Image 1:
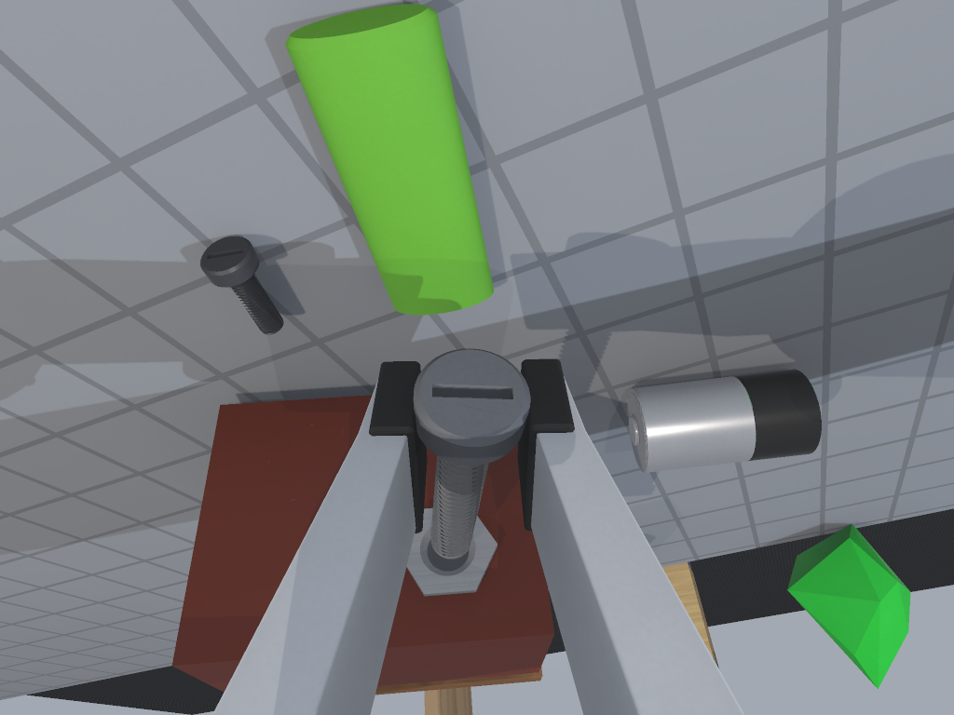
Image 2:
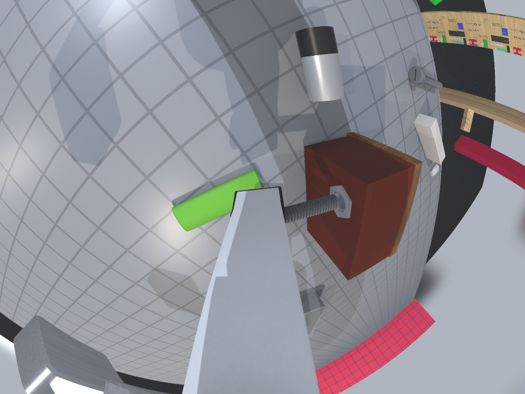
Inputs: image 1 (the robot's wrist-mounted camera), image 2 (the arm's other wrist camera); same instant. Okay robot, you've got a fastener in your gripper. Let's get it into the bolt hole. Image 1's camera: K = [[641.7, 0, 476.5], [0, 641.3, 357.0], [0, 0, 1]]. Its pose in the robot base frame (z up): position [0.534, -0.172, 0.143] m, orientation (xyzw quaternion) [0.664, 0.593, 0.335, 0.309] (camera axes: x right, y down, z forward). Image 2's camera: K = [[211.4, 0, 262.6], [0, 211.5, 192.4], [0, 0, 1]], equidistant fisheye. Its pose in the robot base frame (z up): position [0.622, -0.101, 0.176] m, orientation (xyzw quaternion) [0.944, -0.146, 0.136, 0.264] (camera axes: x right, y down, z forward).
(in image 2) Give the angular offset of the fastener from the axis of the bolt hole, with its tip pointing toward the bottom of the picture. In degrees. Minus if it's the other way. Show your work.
Tip at [334, 201]
30 mm back along its center line: [293, 213]
If it were straight, that would be at [293, 217]
The difference has a component of 3.6 px toward the top of the picture
At about 1.71 px/mm, that's 3.6 / 1.71 = 2.1 mm
Its back end leans asin(2.1 / 30) = 4° that way, so its tip points toward the bottom of the picture
=> 4
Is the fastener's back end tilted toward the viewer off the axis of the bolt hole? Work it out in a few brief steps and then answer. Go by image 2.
Tip at [334, 201]
30 mm back along its center line: [293, 213]
If it were straight, that would be at [293, 217]
The difference has a component of 0.9 px toward the viewer
At about 0.54 px/mm, that's 0.9 / 0.54 = 1.7 mm
Its back end leans asin(1.7 / 30) = 3° that way, so its tip points away from the viewer
=> yes
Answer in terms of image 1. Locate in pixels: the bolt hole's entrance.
[447, 547]
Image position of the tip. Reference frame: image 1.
[450, 539]
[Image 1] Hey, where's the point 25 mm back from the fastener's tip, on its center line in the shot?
[457, 496]
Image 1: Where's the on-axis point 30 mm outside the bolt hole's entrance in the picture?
[442, 497]
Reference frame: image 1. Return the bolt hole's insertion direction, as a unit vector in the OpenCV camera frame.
[0.00, 0.59, 0.81]
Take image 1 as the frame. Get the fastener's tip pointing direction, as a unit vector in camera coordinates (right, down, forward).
[-0.09, 0.59, 0.80]
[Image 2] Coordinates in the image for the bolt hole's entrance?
[338, 202]
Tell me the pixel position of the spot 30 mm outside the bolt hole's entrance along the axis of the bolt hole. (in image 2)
[297, 217]
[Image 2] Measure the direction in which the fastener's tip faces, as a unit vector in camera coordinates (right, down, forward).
[0.94, -0.21, 0.26]
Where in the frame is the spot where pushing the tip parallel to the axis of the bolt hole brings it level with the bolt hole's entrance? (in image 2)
[338, 200]
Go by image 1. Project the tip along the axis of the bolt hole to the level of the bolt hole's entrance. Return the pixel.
[451, 543]
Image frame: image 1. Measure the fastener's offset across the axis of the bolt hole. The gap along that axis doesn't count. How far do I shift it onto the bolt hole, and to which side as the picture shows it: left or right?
0.9 mm to the left
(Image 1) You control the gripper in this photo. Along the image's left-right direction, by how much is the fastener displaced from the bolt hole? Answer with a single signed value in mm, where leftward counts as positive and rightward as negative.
-0.9 mm
